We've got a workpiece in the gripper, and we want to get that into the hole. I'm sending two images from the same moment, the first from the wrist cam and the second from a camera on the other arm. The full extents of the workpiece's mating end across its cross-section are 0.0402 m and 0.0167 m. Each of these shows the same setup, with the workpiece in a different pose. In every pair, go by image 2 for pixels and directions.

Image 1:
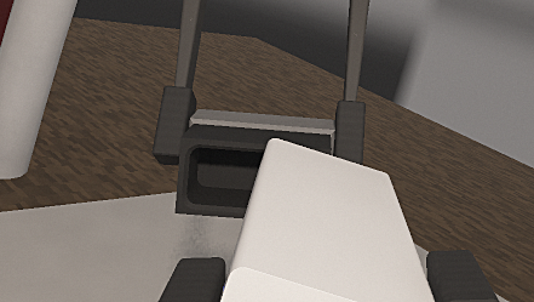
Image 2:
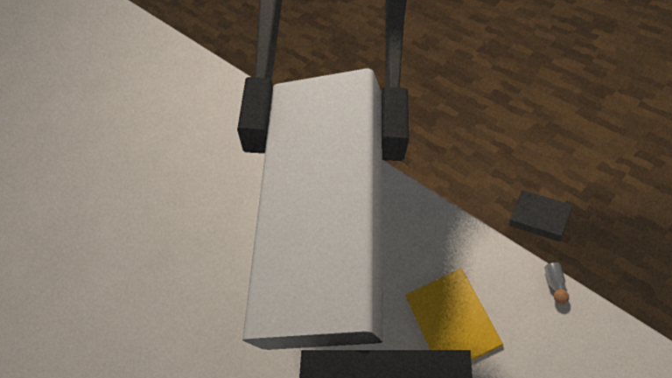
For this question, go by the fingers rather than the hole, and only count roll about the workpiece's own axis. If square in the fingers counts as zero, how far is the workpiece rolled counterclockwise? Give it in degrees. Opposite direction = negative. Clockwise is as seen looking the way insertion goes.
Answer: -19

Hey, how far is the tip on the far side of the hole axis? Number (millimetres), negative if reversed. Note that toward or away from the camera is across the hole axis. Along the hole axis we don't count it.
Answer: -1.6

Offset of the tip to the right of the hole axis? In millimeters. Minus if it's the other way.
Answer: -22.0

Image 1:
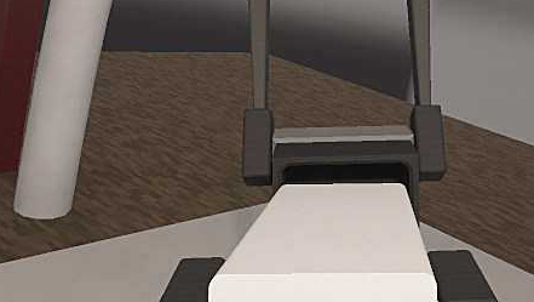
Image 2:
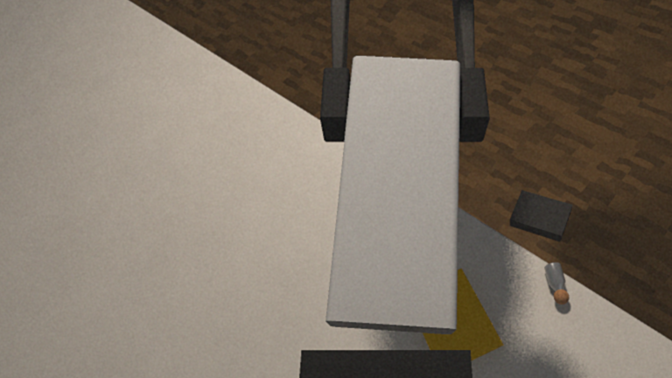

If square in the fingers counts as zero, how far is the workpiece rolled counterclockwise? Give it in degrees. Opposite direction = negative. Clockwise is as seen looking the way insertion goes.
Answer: 0

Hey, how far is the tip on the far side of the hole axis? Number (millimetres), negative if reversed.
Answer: 2.8

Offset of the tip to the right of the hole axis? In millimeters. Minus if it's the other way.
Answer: 1.5

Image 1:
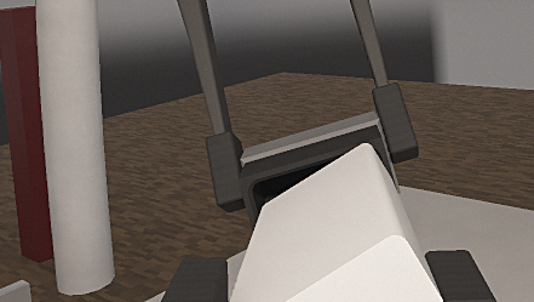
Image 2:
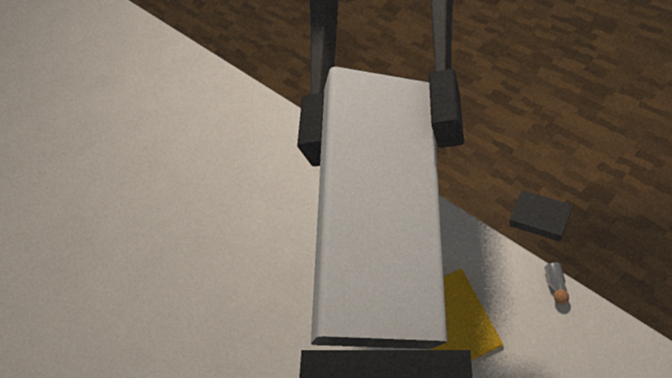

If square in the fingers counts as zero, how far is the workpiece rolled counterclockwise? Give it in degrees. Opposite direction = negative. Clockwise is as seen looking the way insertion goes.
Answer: 30

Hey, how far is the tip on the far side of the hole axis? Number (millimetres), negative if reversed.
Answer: 0.1

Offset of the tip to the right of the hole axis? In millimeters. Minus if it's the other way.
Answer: -2.3

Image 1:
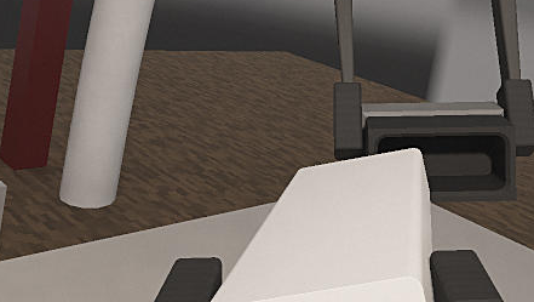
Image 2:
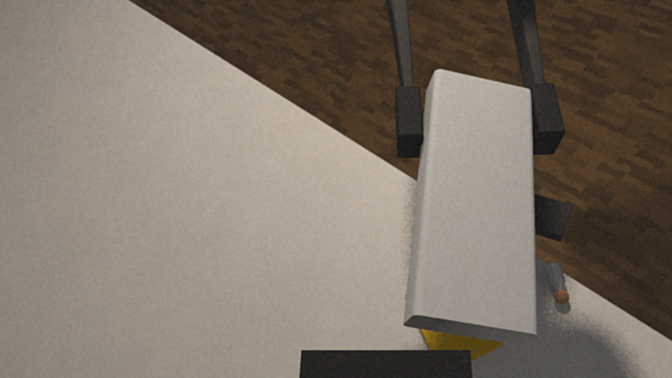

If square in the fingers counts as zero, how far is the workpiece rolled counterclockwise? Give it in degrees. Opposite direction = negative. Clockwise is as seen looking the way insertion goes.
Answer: 11

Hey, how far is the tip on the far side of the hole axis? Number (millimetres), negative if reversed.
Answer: 5.4

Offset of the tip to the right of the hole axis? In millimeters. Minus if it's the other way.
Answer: 26.0
